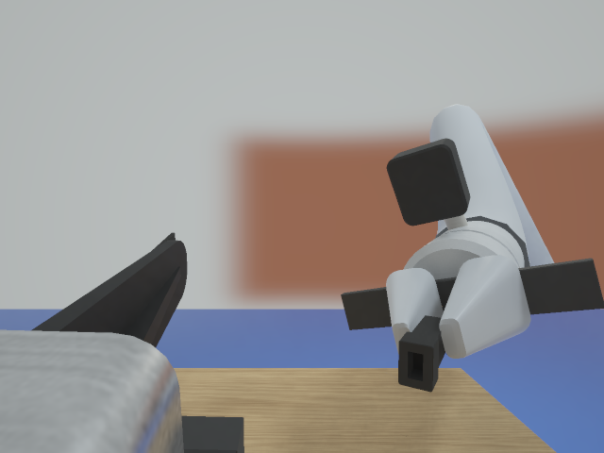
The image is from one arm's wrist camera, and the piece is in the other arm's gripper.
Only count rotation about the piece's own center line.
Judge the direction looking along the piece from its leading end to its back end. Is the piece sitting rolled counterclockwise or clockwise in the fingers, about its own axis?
Clockwise

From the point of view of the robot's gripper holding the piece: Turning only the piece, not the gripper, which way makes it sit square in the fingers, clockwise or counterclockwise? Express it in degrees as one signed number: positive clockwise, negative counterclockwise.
15

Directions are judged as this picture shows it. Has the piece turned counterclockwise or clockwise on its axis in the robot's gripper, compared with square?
Clockwise

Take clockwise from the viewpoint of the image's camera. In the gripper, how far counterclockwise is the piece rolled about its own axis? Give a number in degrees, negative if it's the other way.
-15
